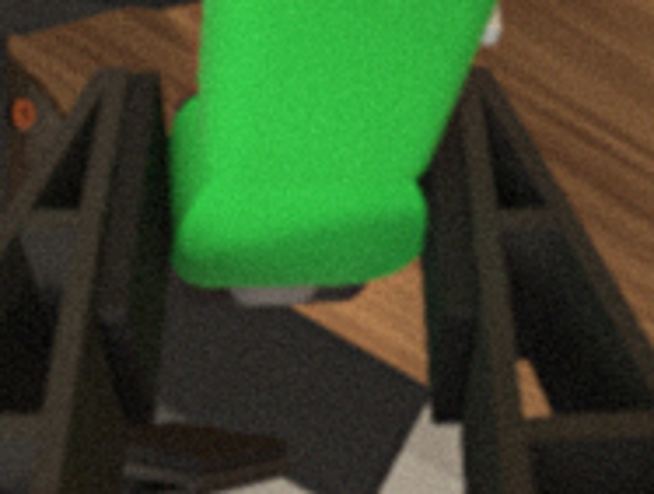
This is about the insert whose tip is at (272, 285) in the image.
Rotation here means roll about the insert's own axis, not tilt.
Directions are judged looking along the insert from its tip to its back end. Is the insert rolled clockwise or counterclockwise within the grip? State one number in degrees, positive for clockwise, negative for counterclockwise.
5

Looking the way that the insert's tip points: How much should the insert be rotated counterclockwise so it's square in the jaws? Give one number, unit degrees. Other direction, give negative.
-5
